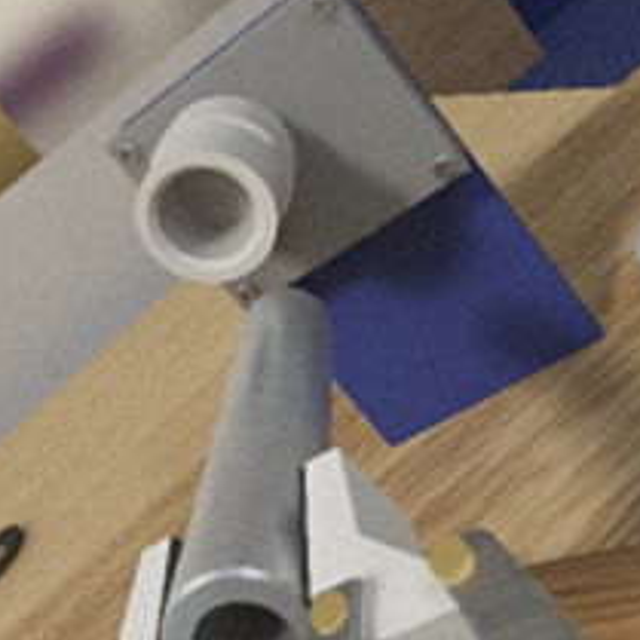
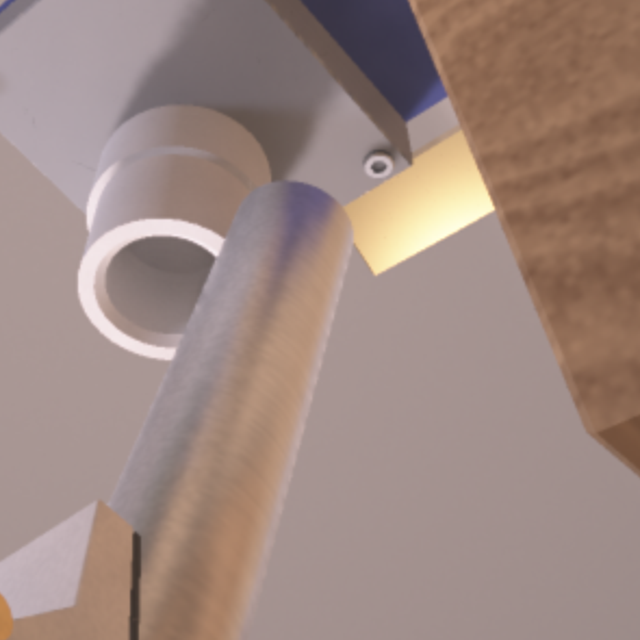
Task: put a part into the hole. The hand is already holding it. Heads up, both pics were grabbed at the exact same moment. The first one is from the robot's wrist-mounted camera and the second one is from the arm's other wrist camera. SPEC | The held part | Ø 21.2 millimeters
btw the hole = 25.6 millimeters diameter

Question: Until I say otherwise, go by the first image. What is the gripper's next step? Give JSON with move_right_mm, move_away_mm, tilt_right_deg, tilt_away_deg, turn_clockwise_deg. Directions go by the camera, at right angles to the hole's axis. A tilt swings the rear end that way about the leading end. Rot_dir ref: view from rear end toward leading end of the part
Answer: {"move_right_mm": -27.1, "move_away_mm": -19.0, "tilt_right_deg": 1, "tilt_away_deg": 11, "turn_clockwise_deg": 0}
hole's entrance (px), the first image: [204, 218]
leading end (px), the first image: [288, 328]
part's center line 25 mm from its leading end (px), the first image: [283, 368]
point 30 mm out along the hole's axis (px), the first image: [181, 274]
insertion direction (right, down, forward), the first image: [0.16, -0.36, 0.92]
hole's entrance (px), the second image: [166, 292]
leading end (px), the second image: [293, 231]
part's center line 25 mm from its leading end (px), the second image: [263, 316]
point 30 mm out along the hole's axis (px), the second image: [149, 398]
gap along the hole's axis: 8.5 mm
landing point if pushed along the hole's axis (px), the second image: [293, 204]
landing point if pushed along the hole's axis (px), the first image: [290, 310]
